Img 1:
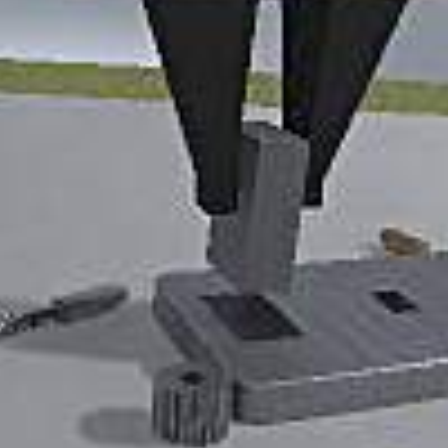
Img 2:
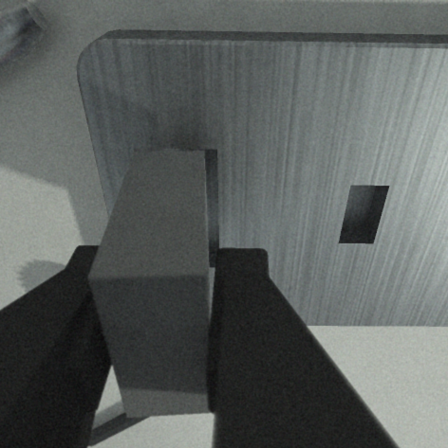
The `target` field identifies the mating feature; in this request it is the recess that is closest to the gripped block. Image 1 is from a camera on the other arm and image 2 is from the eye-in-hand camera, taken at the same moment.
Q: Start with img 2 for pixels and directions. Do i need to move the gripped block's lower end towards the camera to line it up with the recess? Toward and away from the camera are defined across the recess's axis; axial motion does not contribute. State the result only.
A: no

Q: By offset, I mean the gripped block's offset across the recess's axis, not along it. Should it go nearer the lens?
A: No

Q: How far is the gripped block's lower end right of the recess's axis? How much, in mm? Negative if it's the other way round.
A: -1.6

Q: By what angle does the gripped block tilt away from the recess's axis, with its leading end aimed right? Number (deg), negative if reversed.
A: -3

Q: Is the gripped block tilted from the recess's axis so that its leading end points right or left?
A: left

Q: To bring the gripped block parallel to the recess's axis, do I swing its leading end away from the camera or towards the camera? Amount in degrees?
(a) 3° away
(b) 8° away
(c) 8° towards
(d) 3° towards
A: d
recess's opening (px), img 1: (250, 315)
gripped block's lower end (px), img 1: (246, 276)
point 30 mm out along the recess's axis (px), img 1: (257, 230)
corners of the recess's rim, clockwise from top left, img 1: (199, 296), (259, 291), (306, 336), (240, 343)
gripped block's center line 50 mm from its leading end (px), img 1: (264, 131)
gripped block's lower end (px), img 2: (175, 214)
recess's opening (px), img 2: (181, 214)
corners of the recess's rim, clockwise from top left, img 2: (133, 148), (217, 149), (219, 267), (152, 267)
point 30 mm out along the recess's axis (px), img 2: (168, 276)
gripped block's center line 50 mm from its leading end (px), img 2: (160, 355)
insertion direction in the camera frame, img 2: [-0.01, -0.65, 0.76]
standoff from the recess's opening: 11.5 mm
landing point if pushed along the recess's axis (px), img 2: (179, 194)
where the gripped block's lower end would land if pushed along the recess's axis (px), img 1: (244, 308)

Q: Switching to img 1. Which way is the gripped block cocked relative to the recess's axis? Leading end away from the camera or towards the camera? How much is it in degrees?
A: towards, 3°

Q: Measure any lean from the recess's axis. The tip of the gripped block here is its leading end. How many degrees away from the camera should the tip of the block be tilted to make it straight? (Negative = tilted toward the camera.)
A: 3°
